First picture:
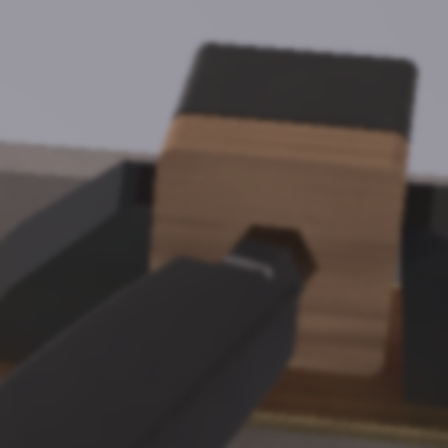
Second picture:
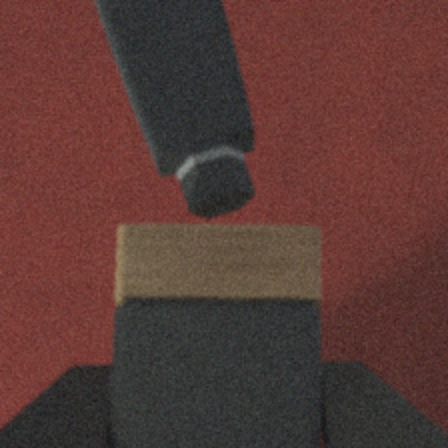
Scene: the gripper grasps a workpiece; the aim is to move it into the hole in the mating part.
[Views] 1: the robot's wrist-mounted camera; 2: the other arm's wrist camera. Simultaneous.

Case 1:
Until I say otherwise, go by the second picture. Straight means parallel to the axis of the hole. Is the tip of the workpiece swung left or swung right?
It's swung right.
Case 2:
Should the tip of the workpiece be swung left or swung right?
It should be swung left.
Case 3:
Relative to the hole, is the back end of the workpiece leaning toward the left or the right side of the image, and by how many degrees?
Toward the left side, 17.8 degrees
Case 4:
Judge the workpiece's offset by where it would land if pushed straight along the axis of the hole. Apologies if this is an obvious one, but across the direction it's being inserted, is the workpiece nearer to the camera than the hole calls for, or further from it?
further
